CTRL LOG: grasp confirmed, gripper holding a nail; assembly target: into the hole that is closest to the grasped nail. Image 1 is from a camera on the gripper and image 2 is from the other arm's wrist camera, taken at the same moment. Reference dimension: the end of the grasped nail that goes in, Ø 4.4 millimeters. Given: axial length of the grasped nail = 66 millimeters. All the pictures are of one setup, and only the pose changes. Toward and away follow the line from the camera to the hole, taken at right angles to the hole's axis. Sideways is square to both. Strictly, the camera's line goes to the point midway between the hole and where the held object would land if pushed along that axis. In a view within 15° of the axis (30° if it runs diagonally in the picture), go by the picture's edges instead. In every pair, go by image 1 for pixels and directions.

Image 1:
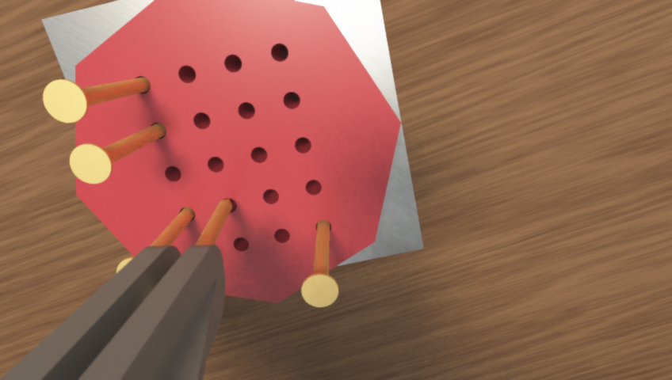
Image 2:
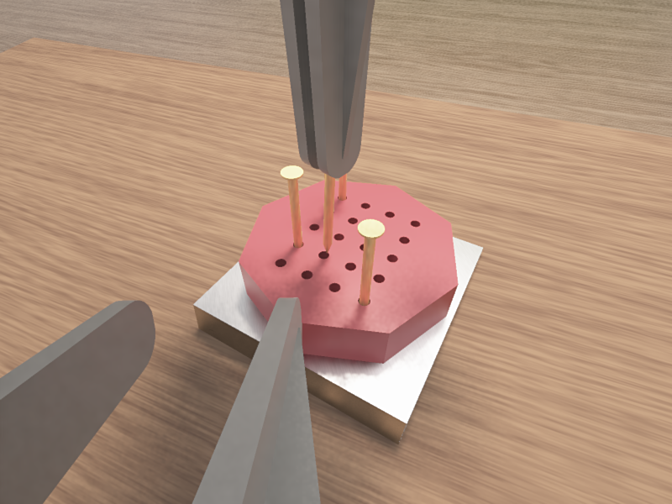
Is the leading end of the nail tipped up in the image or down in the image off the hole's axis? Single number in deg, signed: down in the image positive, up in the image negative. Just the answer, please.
0
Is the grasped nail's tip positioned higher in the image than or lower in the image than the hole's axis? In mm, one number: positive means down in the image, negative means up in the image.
-2
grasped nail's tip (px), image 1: (228, 199)

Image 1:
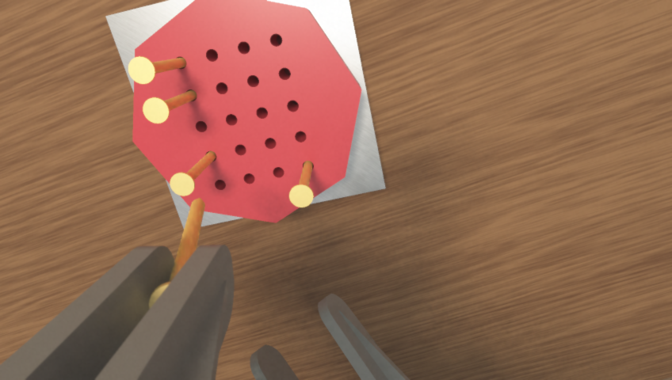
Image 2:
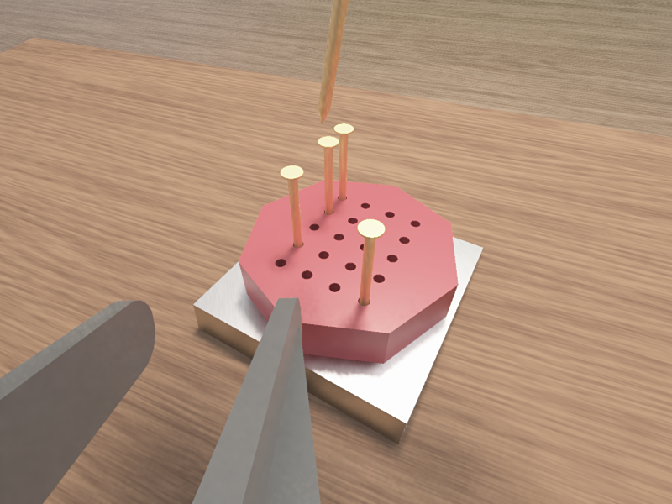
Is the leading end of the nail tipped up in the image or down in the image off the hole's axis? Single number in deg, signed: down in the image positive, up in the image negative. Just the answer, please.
1
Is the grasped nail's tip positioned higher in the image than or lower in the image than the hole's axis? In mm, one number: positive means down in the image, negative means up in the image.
0
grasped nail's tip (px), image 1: (199, 198)

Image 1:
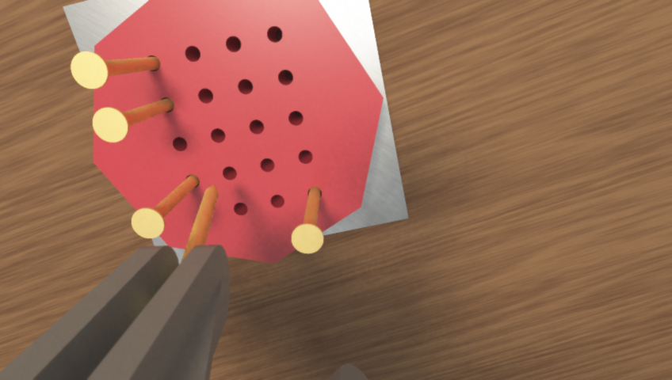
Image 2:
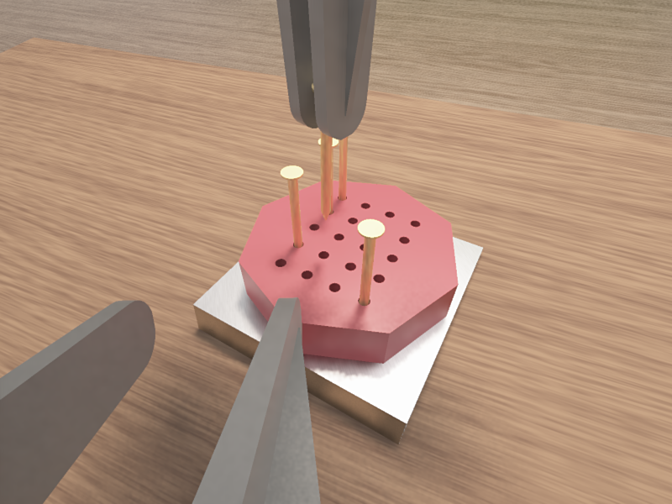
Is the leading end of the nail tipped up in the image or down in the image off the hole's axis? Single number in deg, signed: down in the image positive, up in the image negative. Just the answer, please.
-6
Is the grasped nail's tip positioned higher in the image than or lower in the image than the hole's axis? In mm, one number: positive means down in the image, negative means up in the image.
-2
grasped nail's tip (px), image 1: (214, 185)

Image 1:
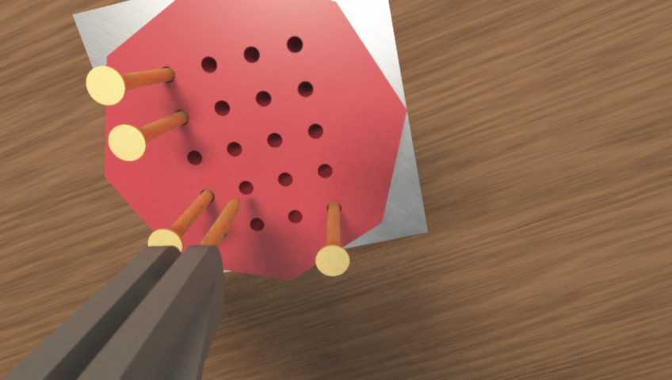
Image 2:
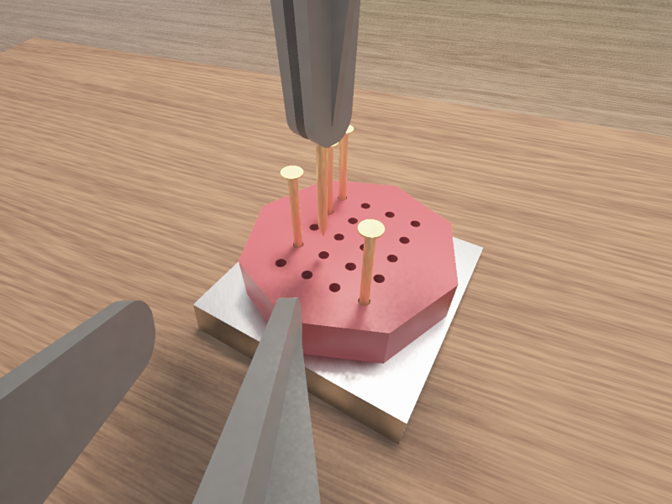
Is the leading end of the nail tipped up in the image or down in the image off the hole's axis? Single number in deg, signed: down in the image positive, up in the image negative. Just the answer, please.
0
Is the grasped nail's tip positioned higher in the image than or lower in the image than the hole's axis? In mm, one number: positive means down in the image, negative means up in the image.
0
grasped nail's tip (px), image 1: (238, 199)

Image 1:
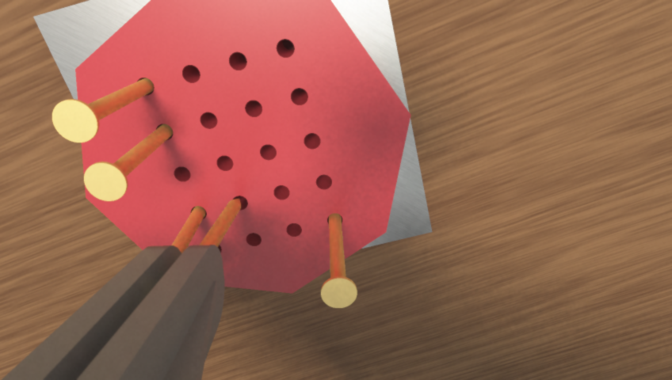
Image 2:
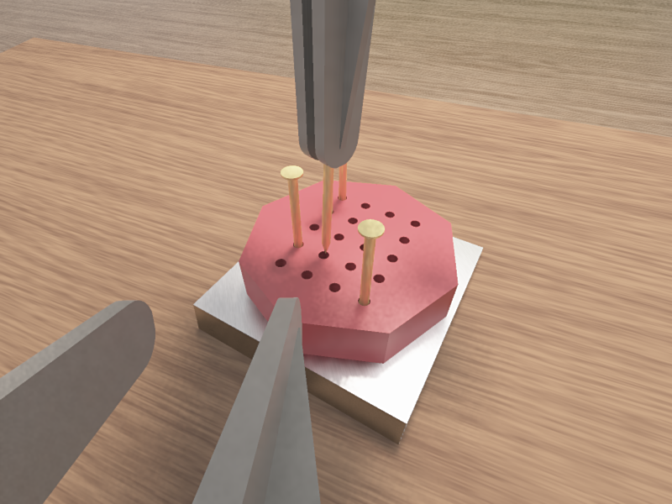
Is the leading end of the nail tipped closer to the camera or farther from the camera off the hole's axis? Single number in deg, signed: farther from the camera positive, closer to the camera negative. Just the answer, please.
4
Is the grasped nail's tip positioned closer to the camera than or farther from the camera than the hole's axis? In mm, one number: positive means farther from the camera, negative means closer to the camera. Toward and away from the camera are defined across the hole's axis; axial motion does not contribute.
-1
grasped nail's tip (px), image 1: (238, 199)
